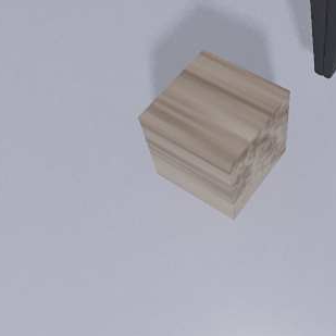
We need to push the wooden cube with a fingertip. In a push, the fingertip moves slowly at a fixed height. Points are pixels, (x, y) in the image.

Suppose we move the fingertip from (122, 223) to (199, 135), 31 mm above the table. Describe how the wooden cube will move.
It slides along with almost no turn.
